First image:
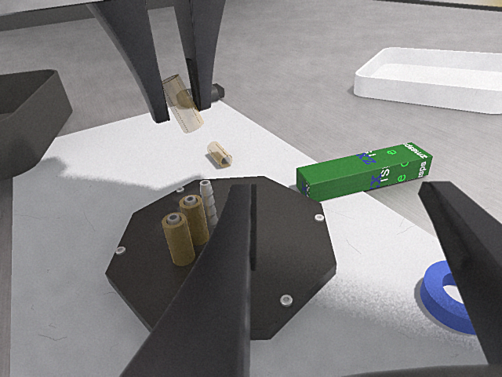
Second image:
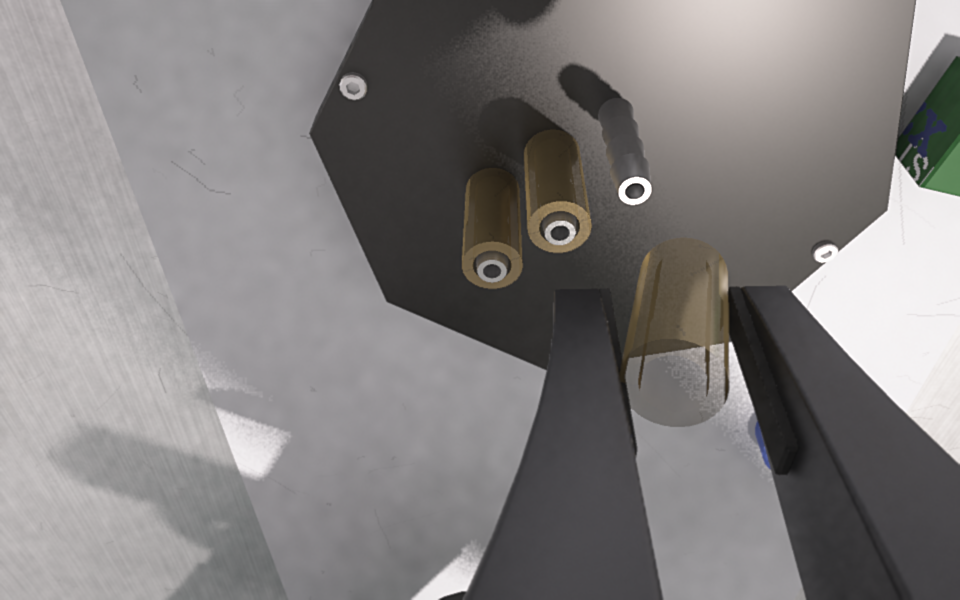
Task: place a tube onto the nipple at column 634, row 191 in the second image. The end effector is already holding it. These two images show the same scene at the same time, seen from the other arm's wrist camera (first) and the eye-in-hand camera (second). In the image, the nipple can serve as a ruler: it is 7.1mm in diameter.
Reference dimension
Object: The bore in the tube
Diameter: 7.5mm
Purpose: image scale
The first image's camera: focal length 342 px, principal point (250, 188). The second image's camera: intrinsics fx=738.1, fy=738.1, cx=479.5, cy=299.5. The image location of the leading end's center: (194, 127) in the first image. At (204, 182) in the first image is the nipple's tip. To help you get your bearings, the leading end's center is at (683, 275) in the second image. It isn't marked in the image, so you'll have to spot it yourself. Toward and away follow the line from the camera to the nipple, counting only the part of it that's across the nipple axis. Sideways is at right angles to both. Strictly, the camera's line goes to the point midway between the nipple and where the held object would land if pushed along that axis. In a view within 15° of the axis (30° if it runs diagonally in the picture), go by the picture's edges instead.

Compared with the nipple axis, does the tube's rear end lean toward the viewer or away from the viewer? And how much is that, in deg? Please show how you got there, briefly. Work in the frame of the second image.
If it were straight, the tube would be seen about 42° from end-on
It's seen about 27° from end-on
Its rear end leans 42 - 27 = 15° toward the viewer, so its leading end points away from the viewer
Final answer: 15° toward
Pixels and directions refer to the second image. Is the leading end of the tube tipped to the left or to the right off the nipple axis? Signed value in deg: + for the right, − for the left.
10
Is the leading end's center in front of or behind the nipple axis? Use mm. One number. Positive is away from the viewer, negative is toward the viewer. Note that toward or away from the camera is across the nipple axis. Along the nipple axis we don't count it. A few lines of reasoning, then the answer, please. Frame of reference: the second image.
The second image: leading end at (683, 275), nipple at (634, 191)
The first image: leading end at (194, 127), nipple at (204, 182)
Let g be the gap along the axis, d the offset away from the second image's camera, and s the offset to the right in the second image
s ≈ 3.7 mm
In the second image it looks 12.8 mm out along the axis: 0.58 g + 0.82 d - 0.02 s = 12.8
In the first image it looks 28.3 mm out along the axis: 0.84 g - 0.42 d + 0.34 s = 28.3
Solving: g = 29.6 mm, d = -5.2 mm
Final answer: -5.2
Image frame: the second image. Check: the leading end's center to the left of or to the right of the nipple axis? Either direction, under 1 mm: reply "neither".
Right
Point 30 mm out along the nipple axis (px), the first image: (195, 131)
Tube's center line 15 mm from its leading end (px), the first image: (179, 100)
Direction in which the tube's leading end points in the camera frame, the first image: [0.39, 0.78, 0.49]
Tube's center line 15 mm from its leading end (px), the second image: (677, 332)
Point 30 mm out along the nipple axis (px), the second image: (664, 309)
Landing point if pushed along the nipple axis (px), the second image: (650, 160)
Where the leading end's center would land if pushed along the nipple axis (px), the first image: (203, 176)
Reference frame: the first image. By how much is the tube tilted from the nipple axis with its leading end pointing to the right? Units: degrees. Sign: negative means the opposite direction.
18
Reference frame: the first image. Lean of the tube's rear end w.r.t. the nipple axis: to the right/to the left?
Left
